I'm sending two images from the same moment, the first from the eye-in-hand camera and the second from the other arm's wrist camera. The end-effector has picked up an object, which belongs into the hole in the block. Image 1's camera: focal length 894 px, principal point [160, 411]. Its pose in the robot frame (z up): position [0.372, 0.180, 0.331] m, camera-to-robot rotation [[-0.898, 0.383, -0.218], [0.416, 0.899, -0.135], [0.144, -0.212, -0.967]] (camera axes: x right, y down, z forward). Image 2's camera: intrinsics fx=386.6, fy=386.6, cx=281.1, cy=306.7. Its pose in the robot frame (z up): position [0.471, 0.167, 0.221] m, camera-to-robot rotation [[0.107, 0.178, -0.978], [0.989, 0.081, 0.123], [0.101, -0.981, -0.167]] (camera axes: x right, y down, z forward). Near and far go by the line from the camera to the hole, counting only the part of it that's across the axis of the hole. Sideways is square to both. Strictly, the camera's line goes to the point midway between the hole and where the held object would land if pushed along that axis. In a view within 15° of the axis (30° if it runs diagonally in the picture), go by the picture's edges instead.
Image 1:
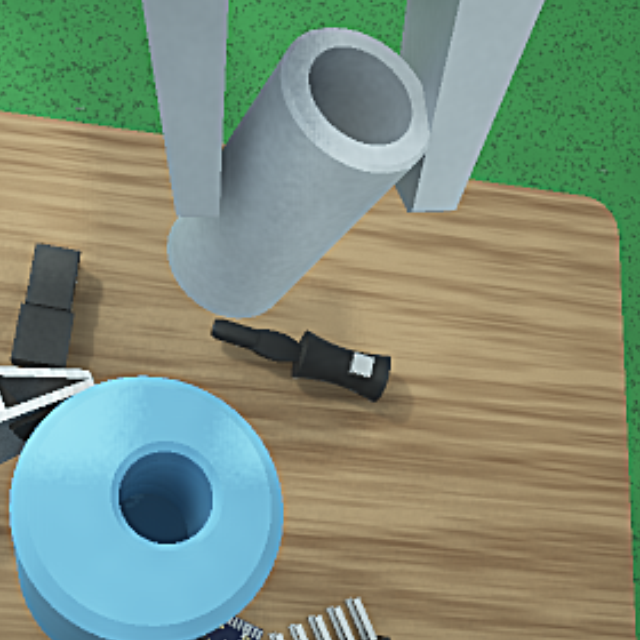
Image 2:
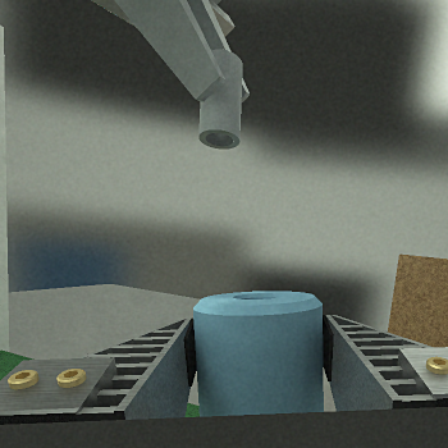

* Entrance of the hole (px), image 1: [167, 494]
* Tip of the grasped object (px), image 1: [228, 259]
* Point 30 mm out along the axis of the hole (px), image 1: [201, 429]
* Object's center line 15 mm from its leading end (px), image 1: [298, 172]
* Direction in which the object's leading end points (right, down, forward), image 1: [-0.32, 0.33, 0.89]
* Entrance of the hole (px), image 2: [258, 296]
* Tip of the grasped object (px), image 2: [219, 139]
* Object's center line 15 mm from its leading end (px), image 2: [221, 93]
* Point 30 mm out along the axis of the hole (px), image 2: [255, 200]
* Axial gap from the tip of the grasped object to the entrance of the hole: 49.1 mm
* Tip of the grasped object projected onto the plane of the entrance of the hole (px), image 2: [226, 295]
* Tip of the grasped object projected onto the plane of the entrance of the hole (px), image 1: [164, 421]
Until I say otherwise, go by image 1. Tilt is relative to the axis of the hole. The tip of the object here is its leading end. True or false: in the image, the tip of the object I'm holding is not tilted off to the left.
False
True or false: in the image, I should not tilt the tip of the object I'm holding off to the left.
True
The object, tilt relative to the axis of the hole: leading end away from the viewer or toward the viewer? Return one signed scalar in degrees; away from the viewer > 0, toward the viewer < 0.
-5
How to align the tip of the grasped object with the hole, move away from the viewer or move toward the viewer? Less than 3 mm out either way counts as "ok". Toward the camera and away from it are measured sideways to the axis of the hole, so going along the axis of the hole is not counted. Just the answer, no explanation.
Toward
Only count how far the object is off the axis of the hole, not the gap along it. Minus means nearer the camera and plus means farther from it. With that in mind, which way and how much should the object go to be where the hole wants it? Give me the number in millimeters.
-10.2 mm
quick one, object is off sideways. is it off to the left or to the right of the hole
to the left
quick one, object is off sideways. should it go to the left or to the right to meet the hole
to the right
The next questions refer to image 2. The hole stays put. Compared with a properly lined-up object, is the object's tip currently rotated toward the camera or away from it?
The tip is rotated 11° toward the camera.
